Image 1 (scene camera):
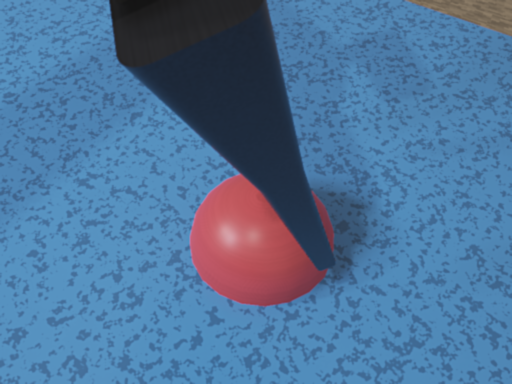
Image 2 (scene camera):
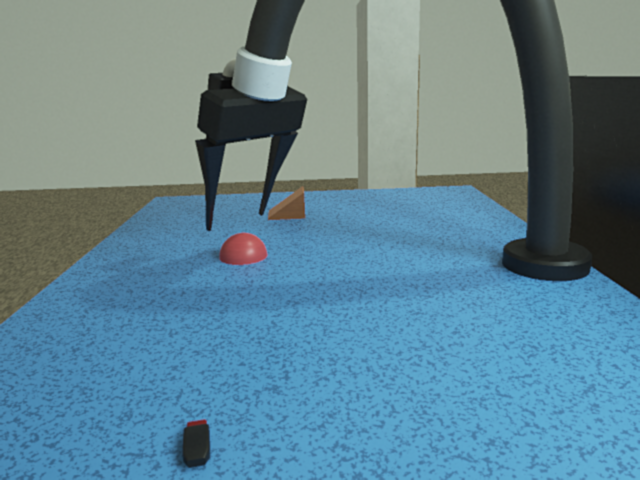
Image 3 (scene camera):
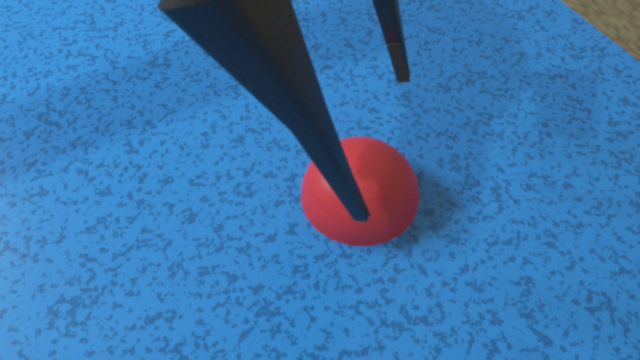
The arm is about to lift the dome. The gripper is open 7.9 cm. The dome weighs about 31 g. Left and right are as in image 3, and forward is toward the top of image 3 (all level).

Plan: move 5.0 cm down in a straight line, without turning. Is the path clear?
No
